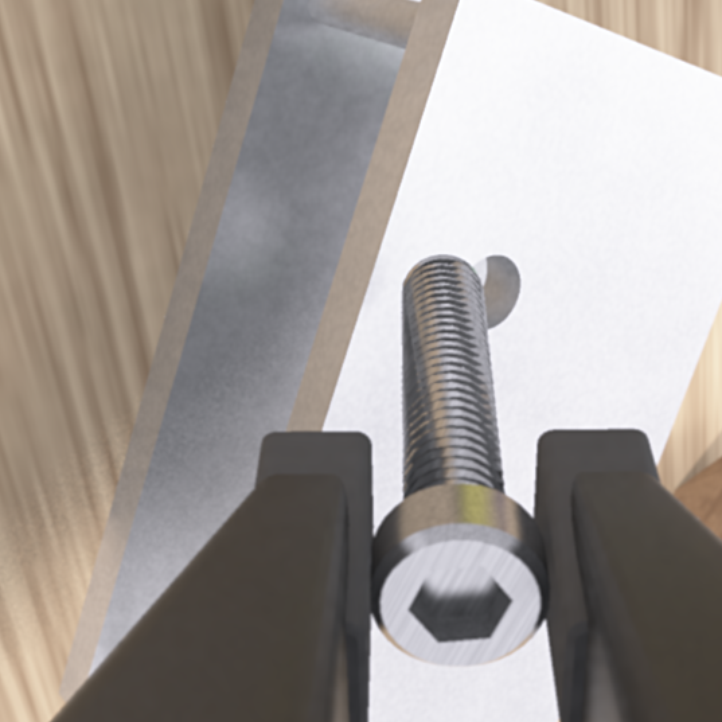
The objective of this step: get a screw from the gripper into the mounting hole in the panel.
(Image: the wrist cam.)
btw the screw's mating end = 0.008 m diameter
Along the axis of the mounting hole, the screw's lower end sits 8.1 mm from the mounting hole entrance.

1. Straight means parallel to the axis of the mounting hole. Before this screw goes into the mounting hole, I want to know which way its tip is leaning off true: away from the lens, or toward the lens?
Away from the lens

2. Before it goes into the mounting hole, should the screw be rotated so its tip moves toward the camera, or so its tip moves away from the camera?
It should be rotated so its tip moves toward the camera.

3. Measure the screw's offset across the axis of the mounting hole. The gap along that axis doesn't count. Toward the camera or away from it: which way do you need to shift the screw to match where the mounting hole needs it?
Away

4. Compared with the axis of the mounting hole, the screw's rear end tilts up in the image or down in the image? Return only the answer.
Down

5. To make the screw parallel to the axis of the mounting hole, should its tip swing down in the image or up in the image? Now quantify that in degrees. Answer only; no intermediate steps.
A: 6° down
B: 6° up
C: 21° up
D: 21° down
D
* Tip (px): (442, 289)
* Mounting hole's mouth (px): (489, 292)
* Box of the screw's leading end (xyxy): [402, 253, 481, 325]
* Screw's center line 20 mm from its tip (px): (448, 391)
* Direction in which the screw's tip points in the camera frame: [0.02, -0.55, 0.84]
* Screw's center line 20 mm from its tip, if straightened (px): (577, 357)
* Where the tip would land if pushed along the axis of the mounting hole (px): (395, 266)
